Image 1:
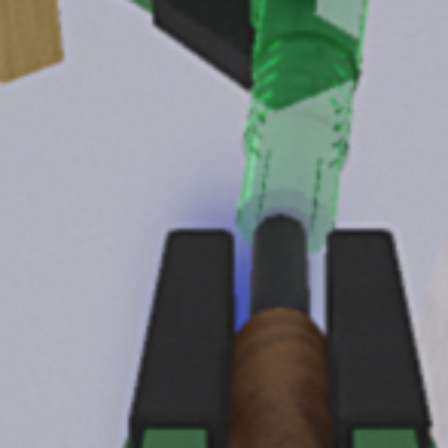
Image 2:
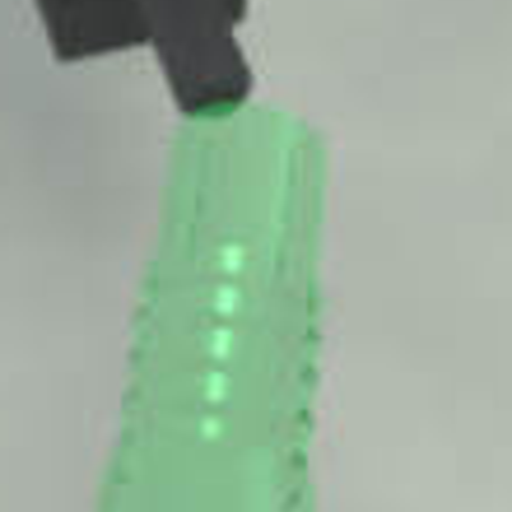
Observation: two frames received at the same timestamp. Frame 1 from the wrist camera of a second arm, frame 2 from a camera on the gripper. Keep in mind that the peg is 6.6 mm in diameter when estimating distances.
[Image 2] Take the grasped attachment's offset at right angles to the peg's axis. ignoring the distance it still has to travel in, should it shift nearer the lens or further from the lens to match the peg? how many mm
nearer the lens, 1 mm
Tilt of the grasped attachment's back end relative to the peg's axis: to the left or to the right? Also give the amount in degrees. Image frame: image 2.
24° left
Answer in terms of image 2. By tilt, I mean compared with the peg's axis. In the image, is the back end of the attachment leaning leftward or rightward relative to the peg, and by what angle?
Leftward, 24°
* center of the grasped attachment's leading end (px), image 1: (285, 226)
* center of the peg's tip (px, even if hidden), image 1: (279, 235)
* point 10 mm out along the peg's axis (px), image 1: (279, 203)
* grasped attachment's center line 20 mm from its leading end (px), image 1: (299, 119)
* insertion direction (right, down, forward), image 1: [0.00, 0.44, -0.90]
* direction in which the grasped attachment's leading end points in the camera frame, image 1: [-0.10, 0.76, -0.65]
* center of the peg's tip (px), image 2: (218, 100)
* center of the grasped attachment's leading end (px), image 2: (250, 147)
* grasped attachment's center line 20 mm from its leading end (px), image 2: (223, 364)
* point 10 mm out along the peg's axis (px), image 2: (256, 189)
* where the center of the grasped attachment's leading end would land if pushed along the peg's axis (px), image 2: (231, 103)
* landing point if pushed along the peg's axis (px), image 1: (285, 243)
